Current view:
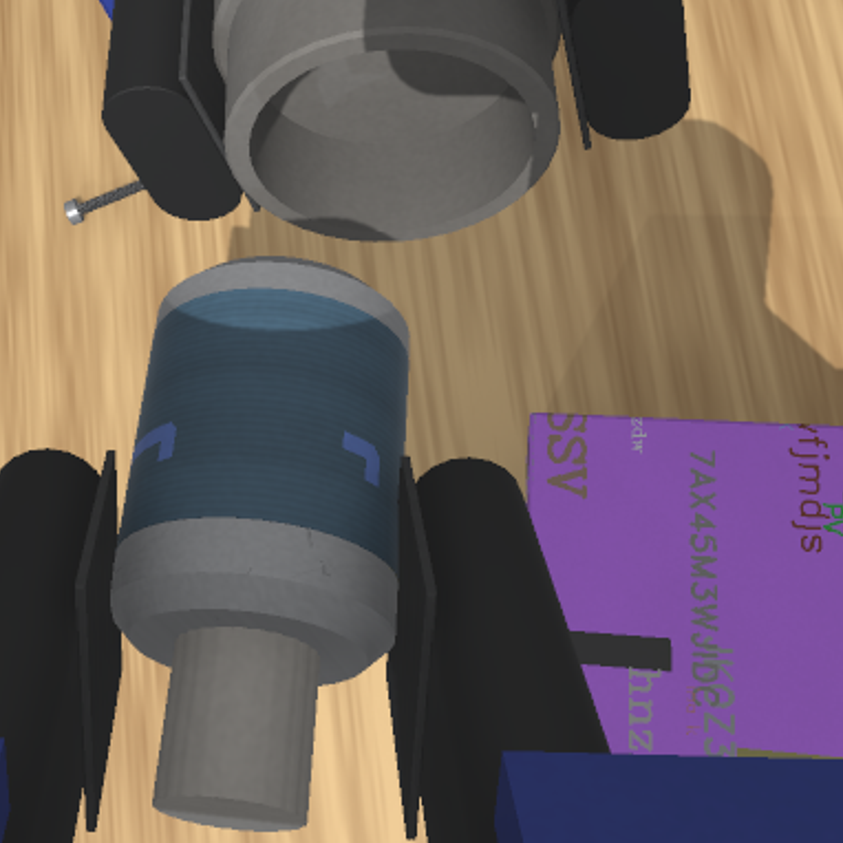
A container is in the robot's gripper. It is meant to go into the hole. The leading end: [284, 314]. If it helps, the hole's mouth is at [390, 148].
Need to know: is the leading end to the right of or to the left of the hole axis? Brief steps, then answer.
Leading end at [284, 314], hole at [390, 148]
Gap along the axis ≈ 12.7 mm
Pushed straight in, it lands at [285, 202]
Its miss has a component of 106.0 px to the left
Scale that way ≈ 10.77 px/mm
Offset = 106.0 / 10.77 = 9.8 mm
Final answer: left
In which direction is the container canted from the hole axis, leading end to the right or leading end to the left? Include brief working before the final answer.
Leading end at [284, 314]
30 mm back along its center line: [248, 640]
If it were straight, that would be at [282, 642]
The difference has a component of 33.7 px to the left
At about 12.82 px/mm, that's 33.7 / 12.82 = 2.6 mm
Its rear end leans asin(2.6 / 30) = 5° that way, so its leading end points to the right
Final answer: right
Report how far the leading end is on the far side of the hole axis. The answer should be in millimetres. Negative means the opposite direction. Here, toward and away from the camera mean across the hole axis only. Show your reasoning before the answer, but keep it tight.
Leading end at [284, 314], hole at [390, 148]
Gap along the axis ≈ 12.7 mm
Pushed straight in, it lands at [285, 202]
Its miss has a component of 50.5 px further from the camera
Scale that way ≈ 6.64 px/mm
Offset = 50.5 / 6.64 = 7.6 mm
Final answer: 7.6
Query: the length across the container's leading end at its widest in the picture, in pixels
206 px
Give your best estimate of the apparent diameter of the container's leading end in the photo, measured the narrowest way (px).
109 px
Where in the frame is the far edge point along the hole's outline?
[387, 231]
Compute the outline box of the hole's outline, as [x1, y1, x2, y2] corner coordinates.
[249, 50, 535, 231]
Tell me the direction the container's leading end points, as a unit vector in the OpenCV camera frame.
[0.11, -0.83, 0.54]
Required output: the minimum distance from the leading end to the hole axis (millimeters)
12.4 mm
